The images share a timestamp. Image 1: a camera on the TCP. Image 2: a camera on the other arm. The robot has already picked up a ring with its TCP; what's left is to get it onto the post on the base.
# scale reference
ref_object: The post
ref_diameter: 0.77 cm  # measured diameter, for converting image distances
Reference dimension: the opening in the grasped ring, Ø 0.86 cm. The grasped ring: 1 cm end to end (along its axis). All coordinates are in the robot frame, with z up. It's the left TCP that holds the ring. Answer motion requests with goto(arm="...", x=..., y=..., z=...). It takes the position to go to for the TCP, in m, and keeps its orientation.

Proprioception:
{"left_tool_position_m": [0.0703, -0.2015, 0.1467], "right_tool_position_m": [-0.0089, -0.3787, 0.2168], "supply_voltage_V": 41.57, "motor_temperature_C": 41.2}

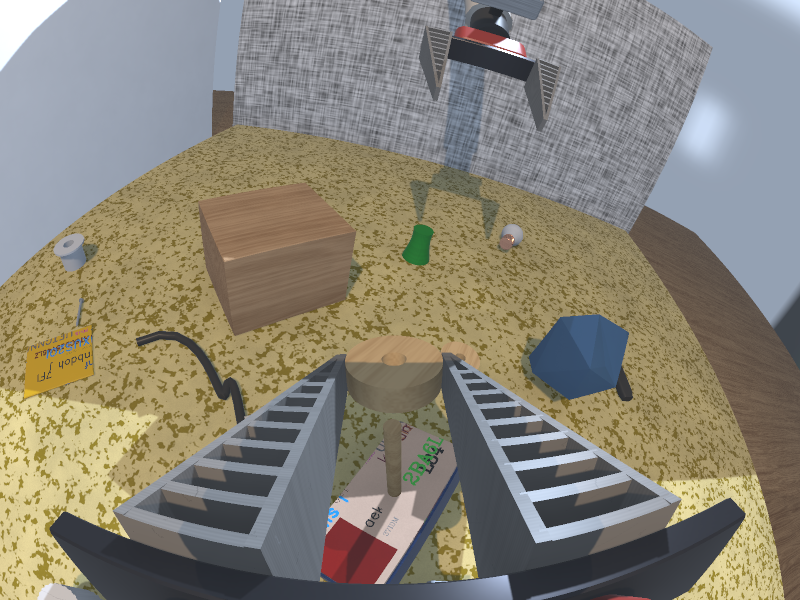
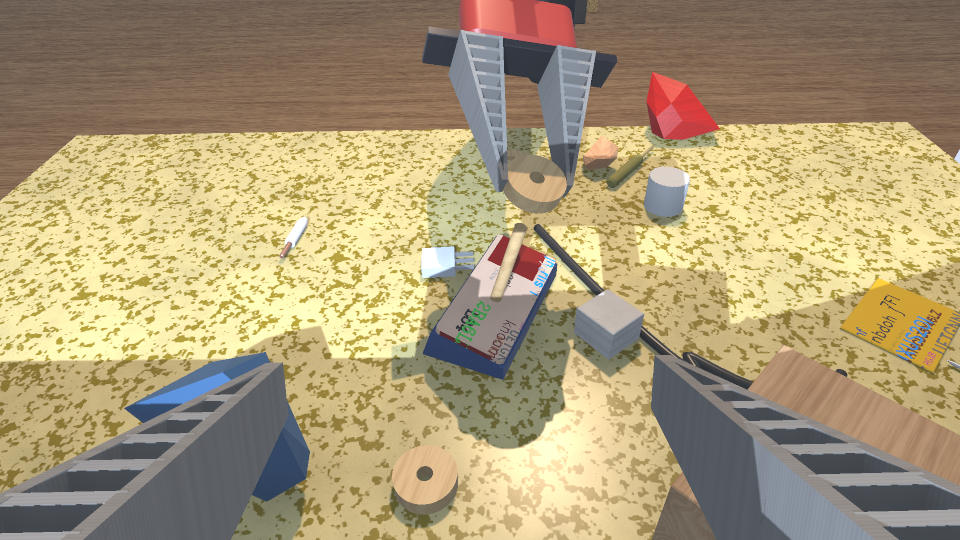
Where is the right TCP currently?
[-0.0089, -0.3787, 0.2168]
